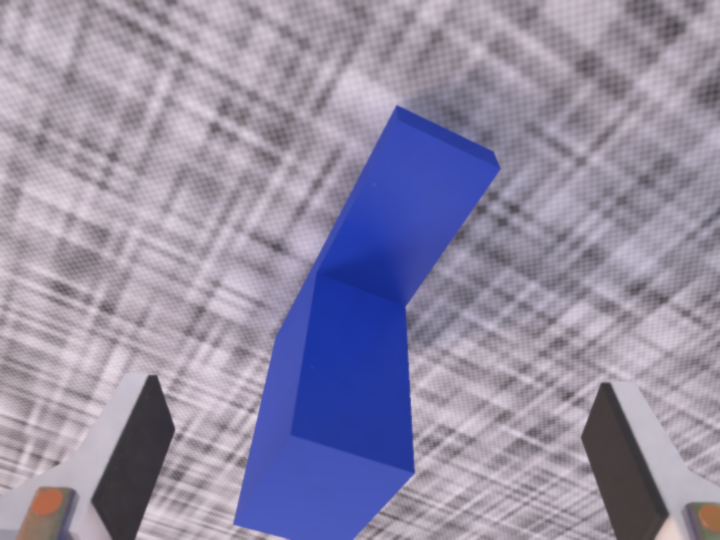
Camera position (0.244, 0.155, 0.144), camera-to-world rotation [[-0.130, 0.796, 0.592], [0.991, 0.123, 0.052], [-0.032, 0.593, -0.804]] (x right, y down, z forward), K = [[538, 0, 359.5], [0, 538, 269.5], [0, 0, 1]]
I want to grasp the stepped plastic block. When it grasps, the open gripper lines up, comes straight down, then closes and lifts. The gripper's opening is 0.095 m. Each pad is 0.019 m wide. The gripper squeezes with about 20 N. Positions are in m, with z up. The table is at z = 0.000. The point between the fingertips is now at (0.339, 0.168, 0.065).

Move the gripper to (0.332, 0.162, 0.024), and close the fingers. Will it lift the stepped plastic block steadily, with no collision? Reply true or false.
false

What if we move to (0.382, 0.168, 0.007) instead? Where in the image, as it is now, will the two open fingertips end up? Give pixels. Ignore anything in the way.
(226, 353) and (491, 357)

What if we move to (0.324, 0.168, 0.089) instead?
(115, 456) and (669, 468)

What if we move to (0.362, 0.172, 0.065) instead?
(189, 461) and (569, 469)

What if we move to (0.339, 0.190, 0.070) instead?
(258, 432) and (694, 441)
